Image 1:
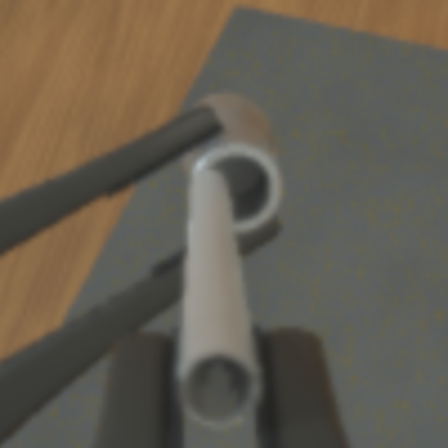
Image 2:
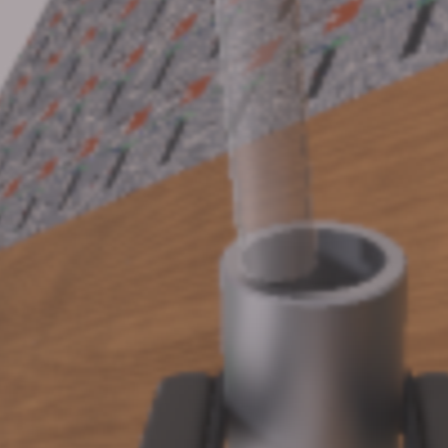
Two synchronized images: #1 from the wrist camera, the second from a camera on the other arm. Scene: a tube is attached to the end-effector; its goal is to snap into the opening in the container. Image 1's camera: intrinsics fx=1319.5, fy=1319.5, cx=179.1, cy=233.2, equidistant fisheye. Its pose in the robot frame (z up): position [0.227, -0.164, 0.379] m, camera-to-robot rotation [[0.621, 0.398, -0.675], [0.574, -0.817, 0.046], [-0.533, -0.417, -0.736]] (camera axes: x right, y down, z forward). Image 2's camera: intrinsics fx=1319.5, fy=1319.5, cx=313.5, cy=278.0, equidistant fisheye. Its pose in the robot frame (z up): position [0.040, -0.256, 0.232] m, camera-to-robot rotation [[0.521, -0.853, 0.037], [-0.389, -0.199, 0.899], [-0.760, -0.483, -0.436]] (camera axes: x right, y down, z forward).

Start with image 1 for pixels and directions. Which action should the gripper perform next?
Tilt the tube's tail end 4 deg toward the bottom of the picture, pivoting on its tip. Move the tube 5.8 mm right. Then guide it straight in.
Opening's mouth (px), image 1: (237, 188)
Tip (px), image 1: (209, 187)
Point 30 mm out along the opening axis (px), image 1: (243, 219)
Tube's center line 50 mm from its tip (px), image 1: (211, 223)
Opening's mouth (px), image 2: (314, 258)
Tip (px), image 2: (278, 264)
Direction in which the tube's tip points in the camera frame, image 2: [0.06, 0.90, 0.43]
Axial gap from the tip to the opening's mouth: 1.6 mm
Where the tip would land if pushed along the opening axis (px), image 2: (278, 279)
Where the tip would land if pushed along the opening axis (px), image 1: (209, 185)
